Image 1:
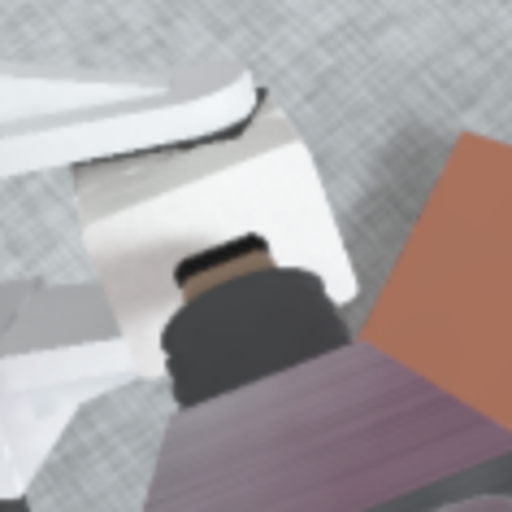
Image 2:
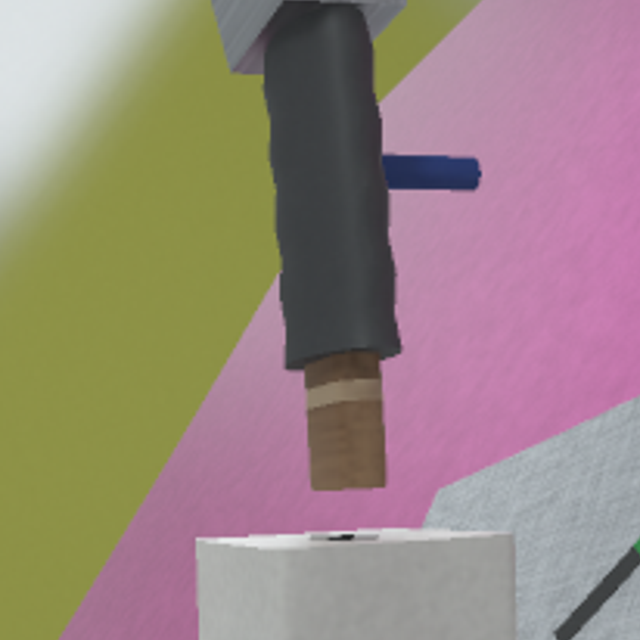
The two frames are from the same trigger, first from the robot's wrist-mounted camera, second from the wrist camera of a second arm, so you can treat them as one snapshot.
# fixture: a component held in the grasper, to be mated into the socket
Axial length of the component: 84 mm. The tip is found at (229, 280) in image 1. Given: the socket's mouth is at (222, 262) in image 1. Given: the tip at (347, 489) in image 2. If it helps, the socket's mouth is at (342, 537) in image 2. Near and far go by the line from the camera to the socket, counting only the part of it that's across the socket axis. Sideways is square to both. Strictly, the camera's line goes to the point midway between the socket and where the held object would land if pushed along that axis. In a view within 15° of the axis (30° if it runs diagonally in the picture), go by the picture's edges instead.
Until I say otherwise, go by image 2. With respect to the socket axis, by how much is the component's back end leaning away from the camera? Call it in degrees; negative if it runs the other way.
0

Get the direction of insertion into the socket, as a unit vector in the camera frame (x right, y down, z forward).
[0.03, 1.00, -0.09]

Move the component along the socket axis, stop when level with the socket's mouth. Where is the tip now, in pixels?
(349, 537)

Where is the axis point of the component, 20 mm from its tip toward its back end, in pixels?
(330, 216)

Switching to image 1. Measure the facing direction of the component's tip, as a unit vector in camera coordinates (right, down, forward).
[0.03, -0.31, 0.95]

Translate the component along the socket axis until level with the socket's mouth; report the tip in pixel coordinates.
(224, 268)

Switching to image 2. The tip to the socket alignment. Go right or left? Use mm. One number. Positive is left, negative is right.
+0.5

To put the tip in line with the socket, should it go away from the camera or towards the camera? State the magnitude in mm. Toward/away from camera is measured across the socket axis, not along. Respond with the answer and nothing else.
Towards, 0.2 mm

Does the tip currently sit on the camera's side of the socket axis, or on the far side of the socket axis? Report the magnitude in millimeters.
Far side, 0.2 mm

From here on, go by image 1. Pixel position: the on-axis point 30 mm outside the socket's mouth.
(269, 386)

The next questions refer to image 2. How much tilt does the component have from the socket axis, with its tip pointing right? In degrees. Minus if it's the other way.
0

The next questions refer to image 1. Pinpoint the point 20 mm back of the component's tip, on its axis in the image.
(260, 360)

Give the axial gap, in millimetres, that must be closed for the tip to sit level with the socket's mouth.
3.4 mm

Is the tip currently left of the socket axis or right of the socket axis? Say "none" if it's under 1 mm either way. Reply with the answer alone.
none
